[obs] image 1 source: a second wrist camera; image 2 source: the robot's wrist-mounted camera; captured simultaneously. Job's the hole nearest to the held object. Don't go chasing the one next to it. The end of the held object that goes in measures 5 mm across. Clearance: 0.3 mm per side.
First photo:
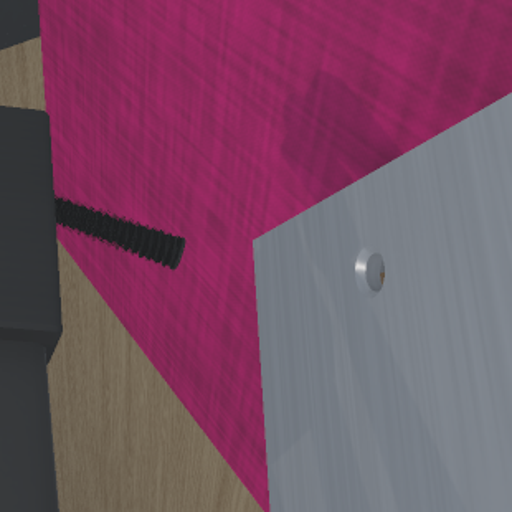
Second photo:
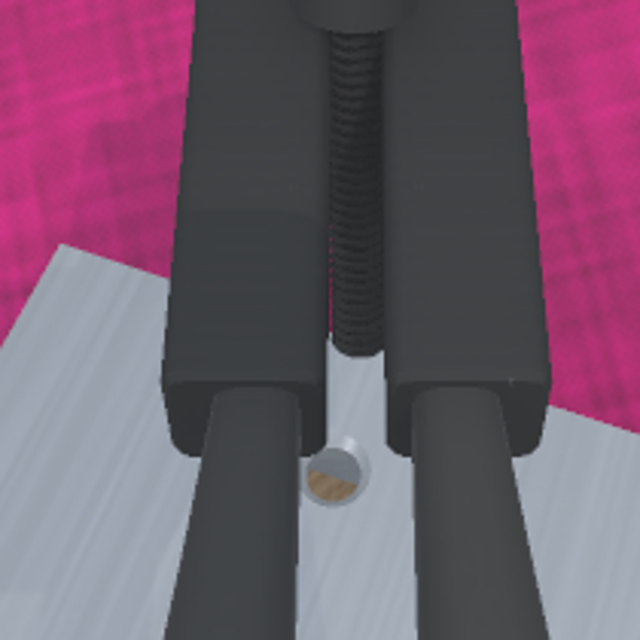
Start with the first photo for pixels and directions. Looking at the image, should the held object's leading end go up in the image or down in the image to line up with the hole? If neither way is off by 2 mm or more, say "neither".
neither
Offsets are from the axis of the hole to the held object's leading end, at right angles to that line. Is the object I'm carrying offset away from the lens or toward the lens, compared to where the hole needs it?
It's offset toward the lens.
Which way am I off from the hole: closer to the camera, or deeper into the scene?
Closer to the camera.
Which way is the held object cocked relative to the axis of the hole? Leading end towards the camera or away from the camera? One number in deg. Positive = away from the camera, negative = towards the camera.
-11
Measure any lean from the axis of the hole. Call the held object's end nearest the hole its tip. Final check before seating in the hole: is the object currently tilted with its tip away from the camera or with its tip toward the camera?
It is tilted with its tip 11° toward the camera.
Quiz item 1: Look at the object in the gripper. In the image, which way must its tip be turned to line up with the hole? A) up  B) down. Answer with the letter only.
A
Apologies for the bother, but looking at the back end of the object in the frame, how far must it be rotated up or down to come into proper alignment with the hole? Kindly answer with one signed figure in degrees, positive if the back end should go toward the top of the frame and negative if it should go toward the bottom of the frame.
-14°
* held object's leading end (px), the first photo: (180, 254)
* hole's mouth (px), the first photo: (369, 271)
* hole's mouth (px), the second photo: (333, 469)
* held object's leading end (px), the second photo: (360, 340)
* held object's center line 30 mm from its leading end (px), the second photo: (356, 44)
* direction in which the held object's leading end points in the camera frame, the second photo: [0.01, 0.88, 0.47]
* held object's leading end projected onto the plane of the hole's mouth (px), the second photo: (359, 490)
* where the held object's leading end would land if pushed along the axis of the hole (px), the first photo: (382, 274)
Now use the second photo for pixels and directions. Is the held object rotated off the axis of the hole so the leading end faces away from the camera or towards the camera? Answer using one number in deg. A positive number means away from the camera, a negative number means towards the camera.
-18
